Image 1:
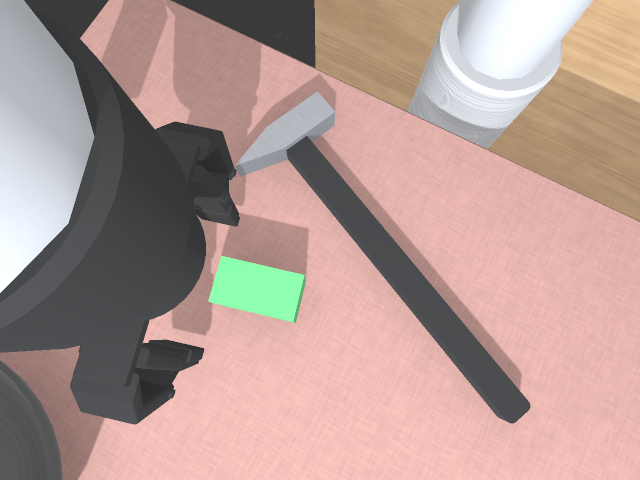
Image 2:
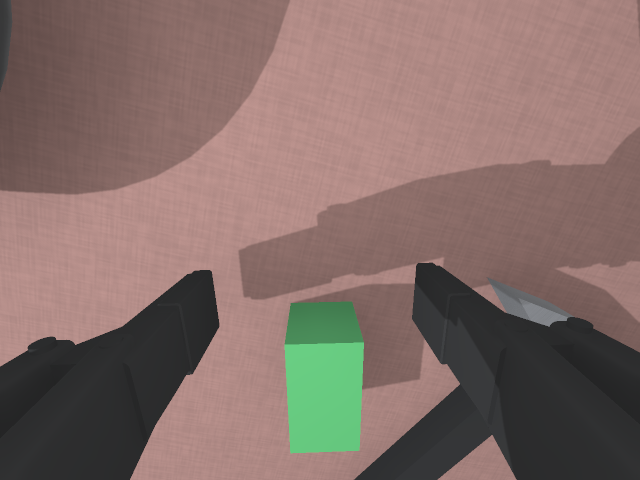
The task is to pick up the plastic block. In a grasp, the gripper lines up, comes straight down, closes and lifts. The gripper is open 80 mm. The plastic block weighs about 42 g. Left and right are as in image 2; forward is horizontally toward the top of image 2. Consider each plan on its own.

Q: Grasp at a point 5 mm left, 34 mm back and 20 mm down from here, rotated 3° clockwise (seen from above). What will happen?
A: A finger hits the table on the way in.

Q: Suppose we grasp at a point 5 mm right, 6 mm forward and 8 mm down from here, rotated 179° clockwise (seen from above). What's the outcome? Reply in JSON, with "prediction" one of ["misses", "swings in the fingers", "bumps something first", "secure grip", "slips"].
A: {"prediction": "misses"}

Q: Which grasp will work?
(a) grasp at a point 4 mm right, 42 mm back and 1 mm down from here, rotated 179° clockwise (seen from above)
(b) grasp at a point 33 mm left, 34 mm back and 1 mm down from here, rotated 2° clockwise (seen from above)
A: (a)

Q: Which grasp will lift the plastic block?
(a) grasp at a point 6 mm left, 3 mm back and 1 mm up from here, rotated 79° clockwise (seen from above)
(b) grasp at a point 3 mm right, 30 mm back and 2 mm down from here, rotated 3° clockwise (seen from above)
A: (b)

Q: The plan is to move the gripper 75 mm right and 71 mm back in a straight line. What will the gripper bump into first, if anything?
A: The plastic block

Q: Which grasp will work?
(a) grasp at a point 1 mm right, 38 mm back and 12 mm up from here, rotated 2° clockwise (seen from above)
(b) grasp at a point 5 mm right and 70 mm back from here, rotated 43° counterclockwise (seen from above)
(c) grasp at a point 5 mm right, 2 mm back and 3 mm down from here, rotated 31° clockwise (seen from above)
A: (a)

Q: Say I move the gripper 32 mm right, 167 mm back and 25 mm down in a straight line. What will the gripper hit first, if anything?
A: The hammer
